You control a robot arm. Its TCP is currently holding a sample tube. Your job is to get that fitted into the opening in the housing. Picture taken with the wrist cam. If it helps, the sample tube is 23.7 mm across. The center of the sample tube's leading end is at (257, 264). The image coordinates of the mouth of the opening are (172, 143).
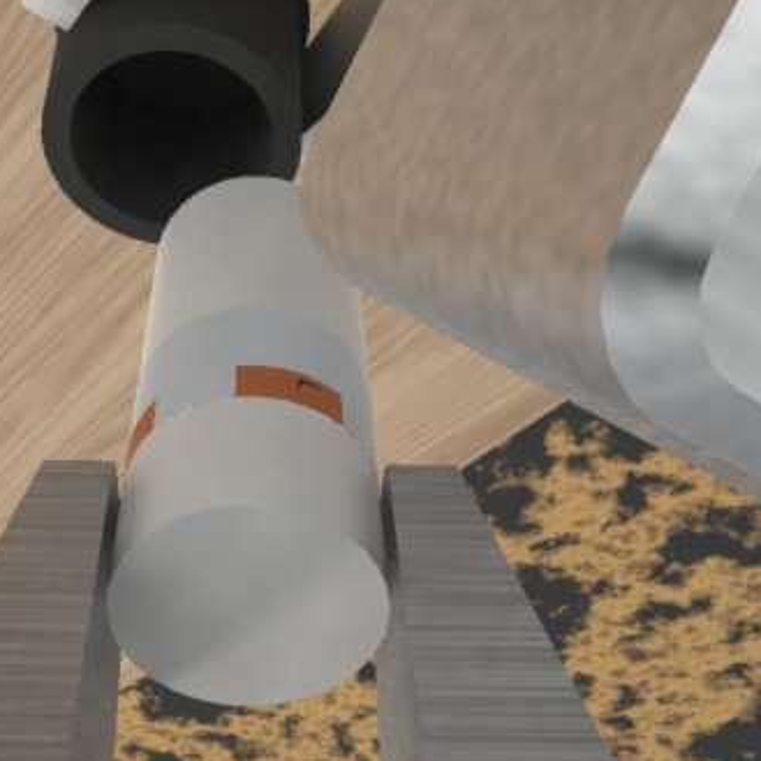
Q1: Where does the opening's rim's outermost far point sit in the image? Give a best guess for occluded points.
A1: (171, 225)
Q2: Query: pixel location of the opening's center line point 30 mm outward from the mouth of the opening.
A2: (158, 312)
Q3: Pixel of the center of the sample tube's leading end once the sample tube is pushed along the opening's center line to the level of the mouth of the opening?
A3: (257, 203)
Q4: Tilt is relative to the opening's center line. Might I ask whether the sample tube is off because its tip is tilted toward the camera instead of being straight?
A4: No
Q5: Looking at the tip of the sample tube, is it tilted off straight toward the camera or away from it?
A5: Away
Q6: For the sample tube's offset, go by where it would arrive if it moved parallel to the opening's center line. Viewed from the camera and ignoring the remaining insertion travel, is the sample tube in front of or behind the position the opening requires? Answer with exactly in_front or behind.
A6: behind
